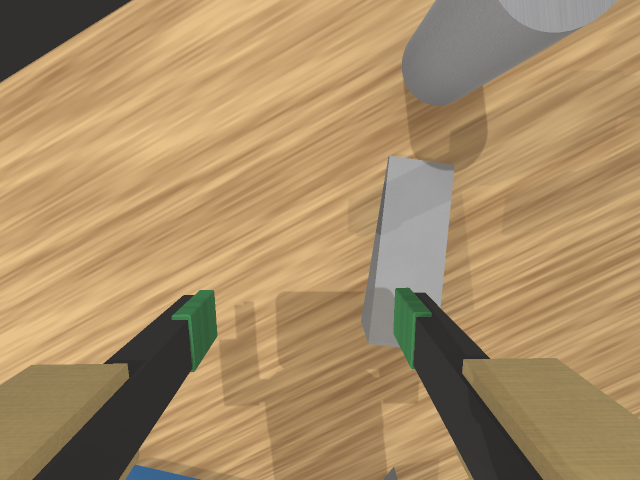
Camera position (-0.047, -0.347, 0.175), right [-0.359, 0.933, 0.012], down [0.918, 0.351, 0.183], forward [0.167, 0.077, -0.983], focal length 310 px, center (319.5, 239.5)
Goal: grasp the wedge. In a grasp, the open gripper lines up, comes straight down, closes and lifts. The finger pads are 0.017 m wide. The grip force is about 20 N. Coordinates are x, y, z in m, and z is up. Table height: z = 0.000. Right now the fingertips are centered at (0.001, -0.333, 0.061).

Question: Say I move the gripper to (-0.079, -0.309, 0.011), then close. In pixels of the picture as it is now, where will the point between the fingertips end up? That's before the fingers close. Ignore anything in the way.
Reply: (408, 151)

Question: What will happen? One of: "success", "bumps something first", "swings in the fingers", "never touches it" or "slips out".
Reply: never touches it

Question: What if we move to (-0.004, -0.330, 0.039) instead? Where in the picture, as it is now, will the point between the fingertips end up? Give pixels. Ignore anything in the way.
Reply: (316, 285)

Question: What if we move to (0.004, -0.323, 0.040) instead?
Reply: (325, 305)
